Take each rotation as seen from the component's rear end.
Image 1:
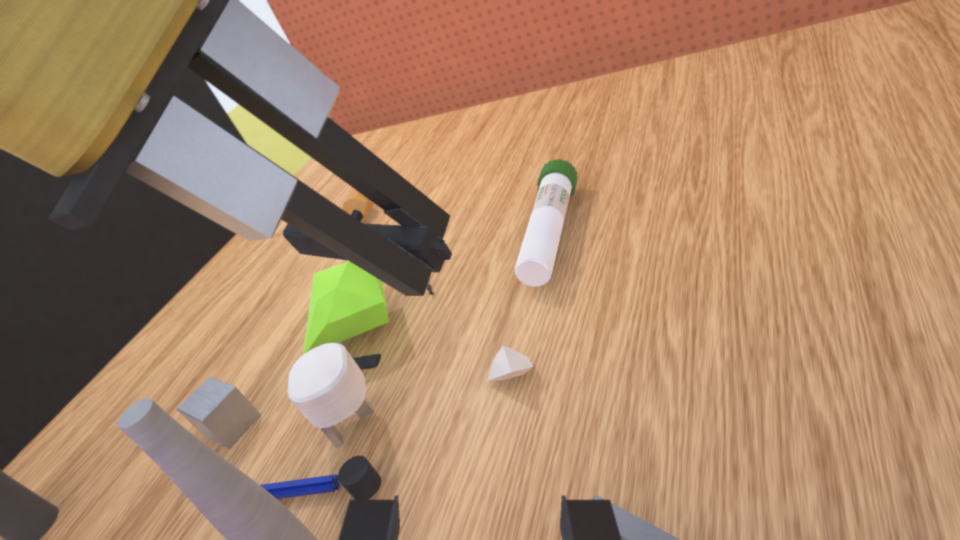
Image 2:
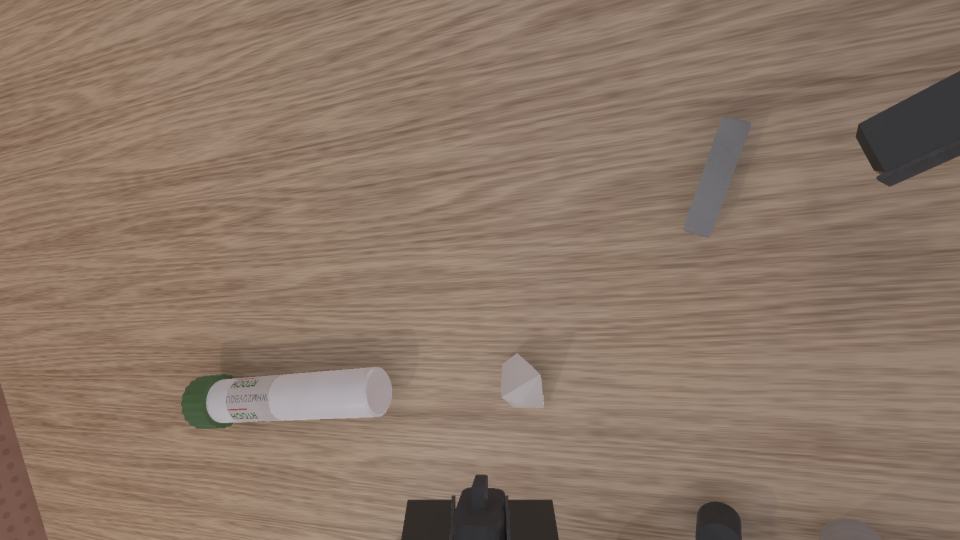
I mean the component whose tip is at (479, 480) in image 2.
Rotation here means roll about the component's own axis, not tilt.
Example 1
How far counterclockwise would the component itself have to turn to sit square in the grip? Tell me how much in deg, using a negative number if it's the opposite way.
-7
